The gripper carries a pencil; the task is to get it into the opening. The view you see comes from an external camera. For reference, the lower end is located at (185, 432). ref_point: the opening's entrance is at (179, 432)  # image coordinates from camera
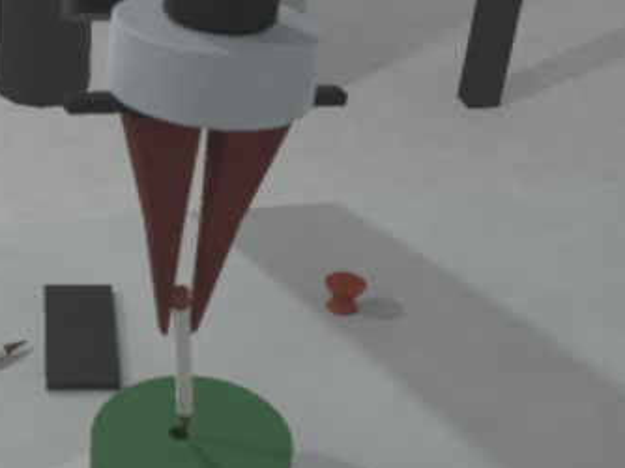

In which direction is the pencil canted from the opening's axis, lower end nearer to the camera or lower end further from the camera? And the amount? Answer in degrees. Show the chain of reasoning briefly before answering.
If it were straight, the pencil would be seen about 50° from end-on
It's seen about 39° from end-on
Its back end leans 50 - 39 = 11° nearer to the camera, so its lower end points further from the camera
=> 11° further

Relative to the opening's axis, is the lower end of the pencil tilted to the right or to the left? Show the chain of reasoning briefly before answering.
Lower end at (185, 432)
50 mm back along its center line: (183, 363)
If it were straight, that would be at (192, 350)
The difference has a component of 8.3 px to the left
At about 2.17 px/mm, that's 8.3 / 2.17 = 3.8 mm
Its back end leans asin(3.8 / 50) = 4° that way, so its lower end points to the right
=> right

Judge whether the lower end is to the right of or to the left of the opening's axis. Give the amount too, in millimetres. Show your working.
Lower end at (185, 432), opening at (179, 432)
Gap along the axis ≈ 1.2 mm
Pushed straight in, it lands at (185, 434)
Its miss has a component of 6.3 px to the right
Scale that way ≈ 2.06 px/mm
Offset = 6.3 / 2.06 = 3.1 mm
=> 3.1 mm right
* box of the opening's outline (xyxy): [169, 425, 189, 439]
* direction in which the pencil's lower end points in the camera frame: [0.07, 0.70, 0.71]
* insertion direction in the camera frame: [-0.03, 0.81, 0.58]
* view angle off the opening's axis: 50°
